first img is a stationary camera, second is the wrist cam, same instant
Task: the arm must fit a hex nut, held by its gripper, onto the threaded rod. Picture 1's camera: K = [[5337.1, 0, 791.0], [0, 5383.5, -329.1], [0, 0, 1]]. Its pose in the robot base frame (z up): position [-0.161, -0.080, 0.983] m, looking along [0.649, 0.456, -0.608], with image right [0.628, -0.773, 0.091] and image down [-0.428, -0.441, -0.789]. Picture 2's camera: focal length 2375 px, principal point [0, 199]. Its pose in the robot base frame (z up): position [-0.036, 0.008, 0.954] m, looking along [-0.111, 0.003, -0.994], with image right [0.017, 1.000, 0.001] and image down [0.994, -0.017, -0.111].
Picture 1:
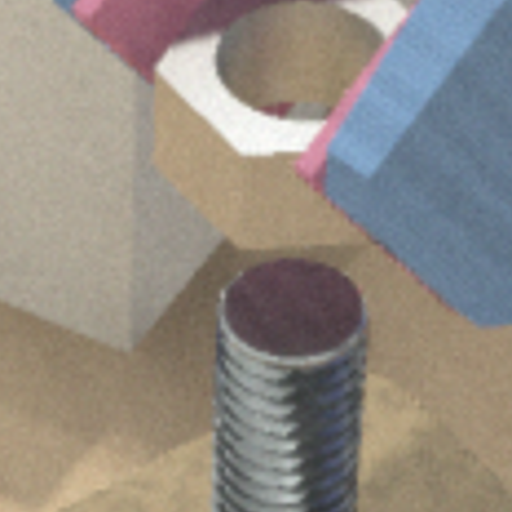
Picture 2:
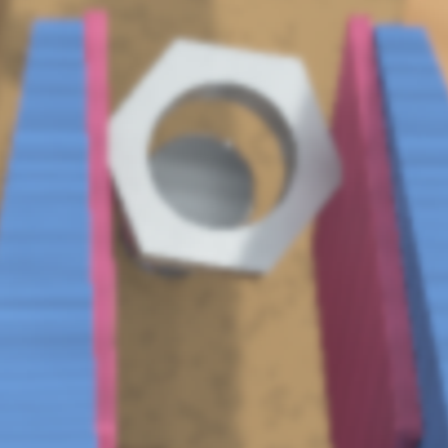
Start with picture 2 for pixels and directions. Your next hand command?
It's lined up and straight, so guide it straight on.
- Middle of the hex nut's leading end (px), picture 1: [300, 162]
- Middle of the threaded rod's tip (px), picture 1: [293, 307]
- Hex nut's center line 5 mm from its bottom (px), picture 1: [304, 62]
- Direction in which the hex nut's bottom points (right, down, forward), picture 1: [-0.09, 0.79, 0.61]
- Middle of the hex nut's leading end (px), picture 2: [211, 170]
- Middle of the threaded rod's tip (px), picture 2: [198, 189]
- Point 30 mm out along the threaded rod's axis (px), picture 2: [266, 96]
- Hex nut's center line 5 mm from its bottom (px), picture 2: [221, 156]
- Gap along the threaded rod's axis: 7.7 mm
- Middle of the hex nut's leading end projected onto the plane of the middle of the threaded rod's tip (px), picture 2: [197, 189]
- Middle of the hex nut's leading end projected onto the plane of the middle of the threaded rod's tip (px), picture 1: [293, 308]
